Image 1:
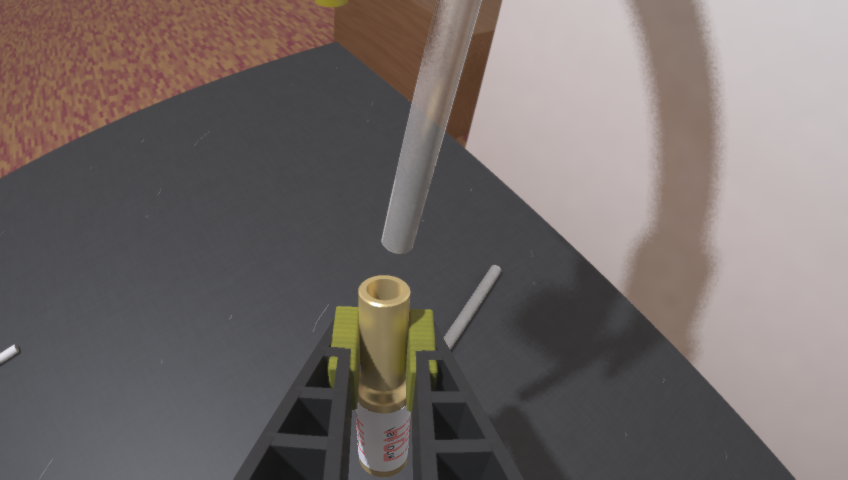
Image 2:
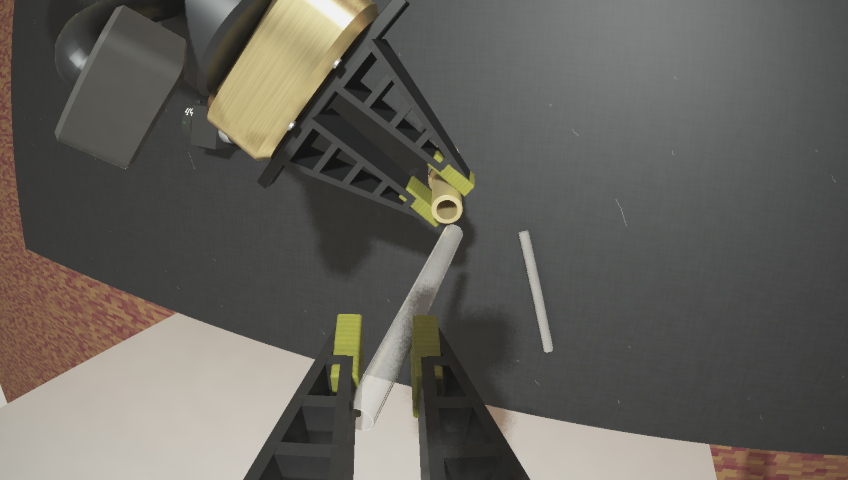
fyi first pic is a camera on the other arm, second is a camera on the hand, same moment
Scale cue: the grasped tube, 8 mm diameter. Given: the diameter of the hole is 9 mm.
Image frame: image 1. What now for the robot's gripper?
Tilt the grasped tube's back end 9 degrees left and 11 degrees away from the camera, pivoting on its tip. Move the grasped tube 3 mm left and 6 mm towards the camera. Then guide it straight in.
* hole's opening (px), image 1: (384, 289)
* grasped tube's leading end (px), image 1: (397, 242)
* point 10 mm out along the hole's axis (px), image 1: (384, 255)
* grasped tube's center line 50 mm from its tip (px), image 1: (445, 51)
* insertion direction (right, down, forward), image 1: [-0.06, 0.86, 0.50]
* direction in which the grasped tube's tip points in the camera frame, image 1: [-0.22, 0.73, 0.64]
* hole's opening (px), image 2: (447, 209)
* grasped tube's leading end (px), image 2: (453, 233)
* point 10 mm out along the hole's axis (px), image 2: (447, 220)
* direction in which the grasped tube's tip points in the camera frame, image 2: [0.27, -0.44, 0.86]
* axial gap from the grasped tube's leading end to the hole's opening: 10 mm
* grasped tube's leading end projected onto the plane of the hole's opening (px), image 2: (452, 222)
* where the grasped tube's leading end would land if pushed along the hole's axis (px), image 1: (396, 276)
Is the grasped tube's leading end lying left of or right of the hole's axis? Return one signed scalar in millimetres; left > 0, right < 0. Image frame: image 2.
-2
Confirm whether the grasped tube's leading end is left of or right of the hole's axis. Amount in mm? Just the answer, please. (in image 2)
right, 2 mm
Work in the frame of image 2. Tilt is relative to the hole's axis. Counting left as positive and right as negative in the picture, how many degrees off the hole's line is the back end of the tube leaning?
14°
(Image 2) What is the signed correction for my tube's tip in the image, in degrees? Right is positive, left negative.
-14°
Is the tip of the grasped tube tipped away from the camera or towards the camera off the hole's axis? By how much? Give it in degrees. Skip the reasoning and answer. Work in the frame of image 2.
away, 1 degree
